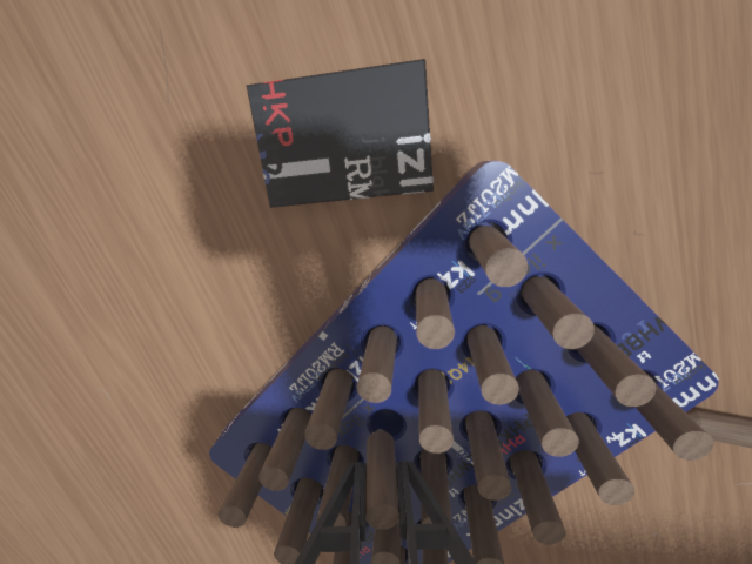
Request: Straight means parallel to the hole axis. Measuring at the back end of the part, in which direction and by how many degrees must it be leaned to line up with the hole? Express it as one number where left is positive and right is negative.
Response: +6°
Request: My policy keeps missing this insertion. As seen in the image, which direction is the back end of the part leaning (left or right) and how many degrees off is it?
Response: Right, 6 degrees
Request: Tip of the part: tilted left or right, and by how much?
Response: Left by 6°
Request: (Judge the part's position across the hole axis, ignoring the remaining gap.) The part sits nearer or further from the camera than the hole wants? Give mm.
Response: Further, 2.4 mm.
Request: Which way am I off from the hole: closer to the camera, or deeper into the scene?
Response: Deeper into the scene.
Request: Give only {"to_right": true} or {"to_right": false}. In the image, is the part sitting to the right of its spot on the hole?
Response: {"to_right": false}
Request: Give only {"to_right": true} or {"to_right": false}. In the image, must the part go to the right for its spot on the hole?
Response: {"to_right": true}
